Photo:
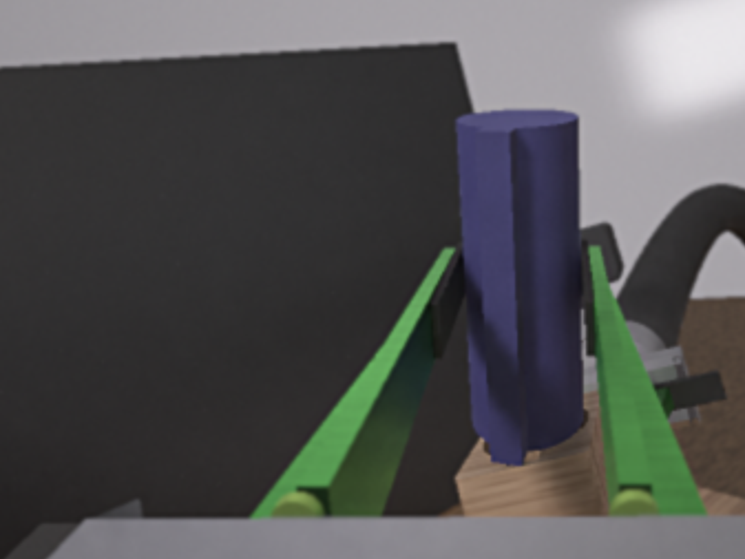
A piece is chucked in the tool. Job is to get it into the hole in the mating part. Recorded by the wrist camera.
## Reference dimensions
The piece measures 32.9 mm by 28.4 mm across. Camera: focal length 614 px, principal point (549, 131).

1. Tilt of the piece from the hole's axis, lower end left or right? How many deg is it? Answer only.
left, 11°
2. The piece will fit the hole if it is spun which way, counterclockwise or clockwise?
counterclockwise
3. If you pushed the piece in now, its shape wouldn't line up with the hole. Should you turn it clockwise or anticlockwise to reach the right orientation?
Turn it anticlockwise.
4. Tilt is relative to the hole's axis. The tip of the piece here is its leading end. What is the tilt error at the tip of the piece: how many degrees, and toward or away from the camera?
19° away from the camera
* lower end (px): (528, 413)
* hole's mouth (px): (536, 429)
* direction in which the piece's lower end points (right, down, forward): [0.03, 0.98, 0.18]
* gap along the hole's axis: 5 mm
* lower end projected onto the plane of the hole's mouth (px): (533, 434)
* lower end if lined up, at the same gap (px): (530, 408)
